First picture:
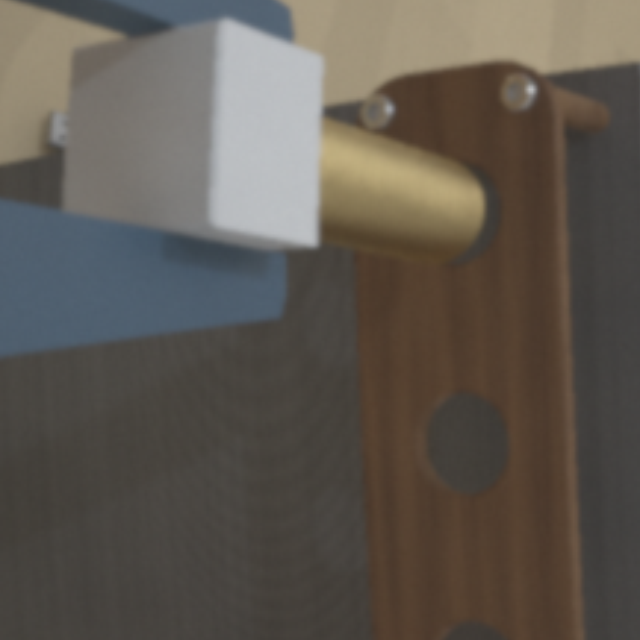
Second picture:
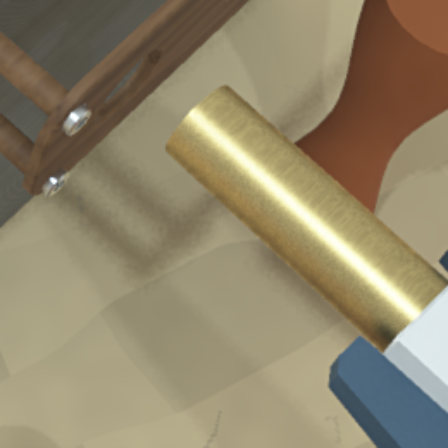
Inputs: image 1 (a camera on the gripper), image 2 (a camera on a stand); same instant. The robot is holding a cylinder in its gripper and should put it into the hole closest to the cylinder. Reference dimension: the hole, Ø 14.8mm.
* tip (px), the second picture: [196, 118]
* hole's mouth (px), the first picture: [453, 212]
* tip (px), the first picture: [436, 211]

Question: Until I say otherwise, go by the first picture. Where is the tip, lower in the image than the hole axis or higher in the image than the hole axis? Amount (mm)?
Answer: 0 mm
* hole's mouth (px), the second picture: [128, 86]
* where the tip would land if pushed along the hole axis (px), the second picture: [138, 69]

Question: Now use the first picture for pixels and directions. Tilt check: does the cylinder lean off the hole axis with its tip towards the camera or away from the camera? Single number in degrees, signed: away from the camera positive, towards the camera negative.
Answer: 1

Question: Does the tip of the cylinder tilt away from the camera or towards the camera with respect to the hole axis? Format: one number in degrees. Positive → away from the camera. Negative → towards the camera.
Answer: 1
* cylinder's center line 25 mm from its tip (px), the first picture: [335, 184]
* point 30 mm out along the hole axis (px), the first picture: [332, 195]

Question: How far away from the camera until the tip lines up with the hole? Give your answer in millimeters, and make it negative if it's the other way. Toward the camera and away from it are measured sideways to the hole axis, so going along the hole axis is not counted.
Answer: 5

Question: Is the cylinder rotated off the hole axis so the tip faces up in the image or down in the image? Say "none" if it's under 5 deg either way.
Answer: none

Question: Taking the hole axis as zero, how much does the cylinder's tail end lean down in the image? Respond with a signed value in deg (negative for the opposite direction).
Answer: -3
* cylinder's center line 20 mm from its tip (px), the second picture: [295, 207]
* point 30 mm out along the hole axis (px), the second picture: [275, 212]
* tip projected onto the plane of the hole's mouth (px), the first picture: [480, 218]
